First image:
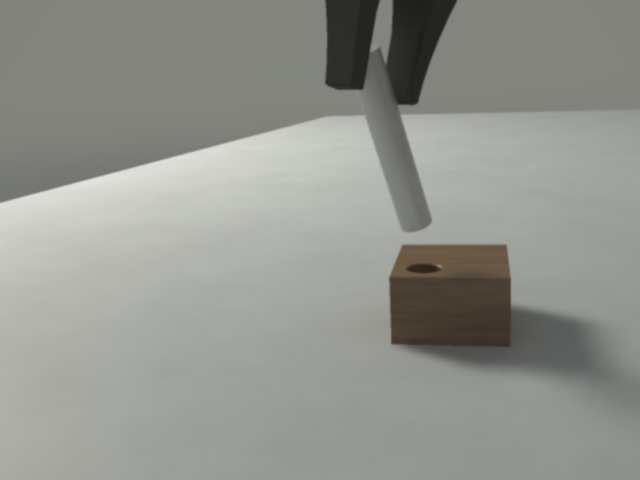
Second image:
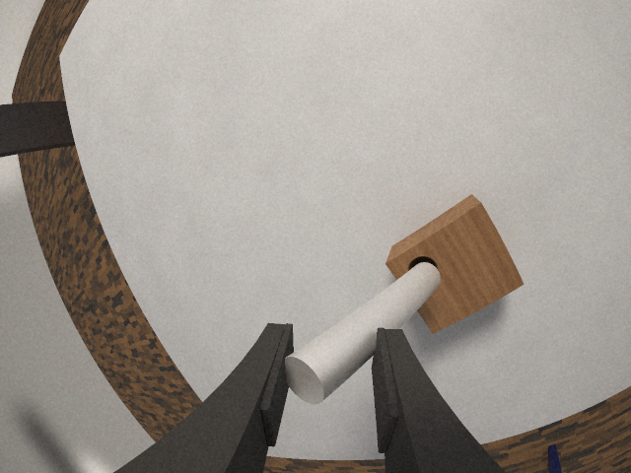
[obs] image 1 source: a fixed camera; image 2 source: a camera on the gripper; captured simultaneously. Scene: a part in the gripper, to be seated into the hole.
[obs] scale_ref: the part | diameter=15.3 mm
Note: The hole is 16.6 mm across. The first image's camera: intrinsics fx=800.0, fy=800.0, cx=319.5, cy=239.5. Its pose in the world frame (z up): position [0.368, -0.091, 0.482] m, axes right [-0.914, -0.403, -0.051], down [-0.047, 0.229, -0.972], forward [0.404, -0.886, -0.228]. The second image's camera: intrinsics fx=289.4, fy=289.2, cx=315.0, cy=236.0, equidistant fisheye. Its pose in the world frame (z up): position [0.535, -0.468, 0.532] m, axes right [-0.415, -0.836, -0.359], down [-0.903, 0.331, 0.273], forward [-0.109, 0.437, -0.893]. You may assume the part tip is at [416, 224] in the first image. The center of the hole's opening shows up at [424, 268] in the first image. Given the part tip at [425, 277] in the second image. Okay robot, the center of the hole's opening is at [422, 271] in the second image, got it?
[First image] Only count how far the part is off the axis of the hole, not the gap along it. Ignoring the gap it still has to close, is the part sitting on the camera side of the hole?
No
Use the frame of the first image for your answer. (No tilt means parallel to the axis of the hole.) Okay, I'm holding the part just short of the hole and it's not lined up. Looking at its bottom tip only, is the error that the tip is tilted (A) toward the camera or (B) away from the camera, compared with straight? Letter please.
B
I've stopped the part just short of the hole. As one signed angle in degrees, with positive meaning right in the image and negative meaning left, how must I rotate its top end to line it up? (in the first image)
14°
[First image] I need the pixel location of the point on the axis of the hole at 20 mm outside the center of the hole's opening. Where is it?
[423, 227]
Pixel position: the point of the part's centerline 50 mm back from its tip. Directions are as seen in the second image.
[374, 323]
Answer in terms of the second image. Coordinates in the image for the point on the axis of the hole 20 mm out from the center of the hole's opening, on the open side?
[422, 286]
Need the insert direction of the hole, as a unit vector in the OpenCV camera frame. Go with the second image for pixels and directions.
[0.36, -0.27, 0.89]
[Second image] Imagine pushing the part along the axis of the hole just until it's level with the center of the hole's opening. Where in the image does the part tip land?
[426, 262]
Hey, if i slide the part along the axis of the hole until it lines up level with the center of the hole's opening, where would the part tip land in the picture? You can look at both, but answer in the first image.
[417, 265]
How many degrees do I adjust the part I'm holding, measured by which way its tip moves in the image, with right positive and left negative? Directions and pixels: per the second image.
-20°
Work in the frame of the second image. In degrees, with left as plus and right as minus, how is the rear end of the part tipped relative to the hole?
+20°
